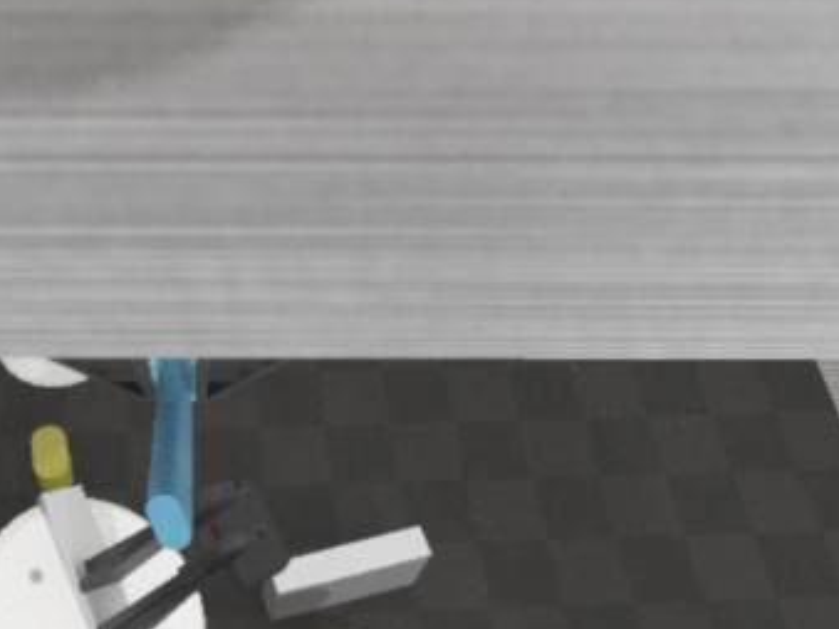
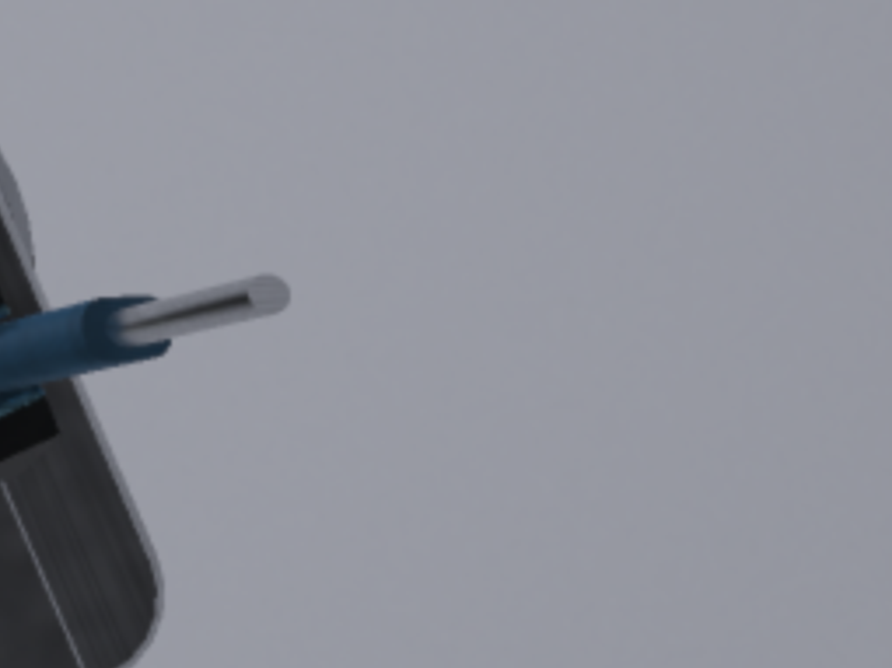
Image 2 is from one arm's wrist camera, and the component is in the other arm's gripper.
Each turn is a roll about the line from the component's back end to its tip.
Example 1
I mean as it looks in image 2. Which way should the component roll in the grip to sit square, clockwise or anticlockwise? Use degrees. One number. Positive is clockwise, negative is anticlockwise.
-19

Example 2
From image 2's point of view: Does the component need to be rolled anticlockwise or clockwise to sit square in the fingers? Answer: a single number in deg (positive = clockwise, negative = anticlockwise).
-19
